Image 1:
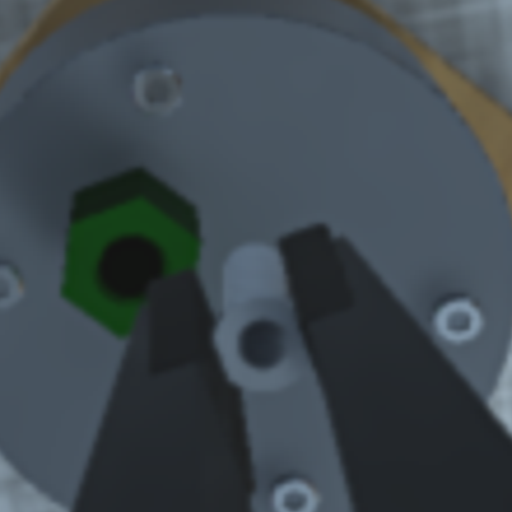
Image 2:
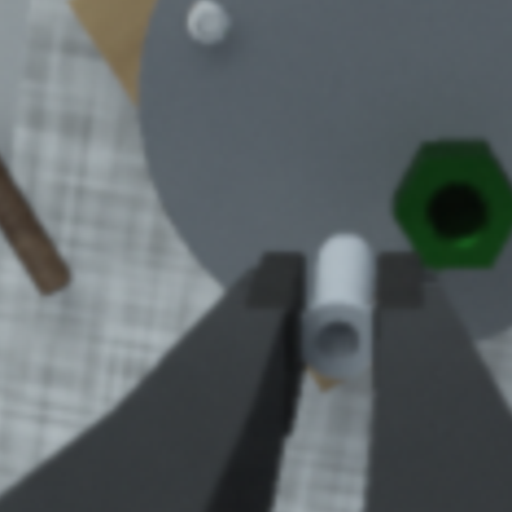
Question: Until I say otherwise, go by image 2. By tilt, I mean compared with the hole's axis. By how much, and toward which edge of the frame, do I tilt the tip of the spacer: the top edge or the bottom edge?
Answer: 6° toward the bottom edge
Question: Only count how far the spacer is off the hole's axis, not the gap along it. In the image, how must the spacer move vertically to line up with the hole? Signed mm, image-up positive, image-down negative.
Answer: +1.4 mm
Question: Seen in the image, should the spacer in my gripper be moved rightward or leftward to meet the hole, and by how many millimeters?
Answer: Rightward, 14.1 mm
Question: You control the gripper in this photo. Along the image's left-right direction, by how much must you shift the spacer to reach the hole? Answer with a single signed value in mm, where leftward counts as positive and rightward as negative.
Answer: -14.1 mm
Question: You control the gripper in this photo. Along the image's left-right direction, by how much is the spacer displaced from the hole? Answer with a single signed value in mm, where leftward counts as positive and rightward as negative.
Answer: +14.1 mm
